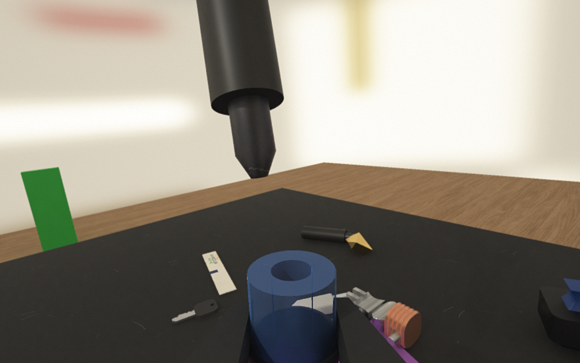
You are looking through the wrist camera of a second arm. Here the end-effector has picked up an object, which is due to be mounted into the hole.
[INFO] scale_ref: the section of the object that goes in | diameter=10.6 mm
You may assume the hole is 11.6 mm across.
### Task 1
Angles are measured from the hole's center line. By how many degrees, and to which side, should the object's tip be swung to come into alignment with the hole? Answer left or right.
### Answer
6 degrees, left
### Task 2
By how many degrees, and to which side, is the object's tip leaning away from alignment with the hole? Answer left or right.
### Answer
6 degrees, right
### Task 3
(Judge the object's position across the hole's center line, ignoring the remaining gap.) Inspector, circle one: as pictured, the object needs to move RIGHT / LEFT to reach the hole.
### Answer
Right
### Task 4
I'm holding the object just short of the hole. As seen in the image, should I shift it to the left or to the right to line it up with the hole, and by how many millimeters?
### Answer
To the right, 7.5 mm
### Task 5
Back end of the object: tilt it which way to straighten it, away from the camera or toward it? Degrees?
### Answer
Toward the camera, 17°
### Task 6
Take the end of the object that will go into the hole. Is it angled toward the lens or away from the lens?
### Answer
Toward the lens
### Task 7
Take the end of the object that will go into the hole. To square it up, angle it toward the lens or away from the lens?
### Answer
Away from the lens
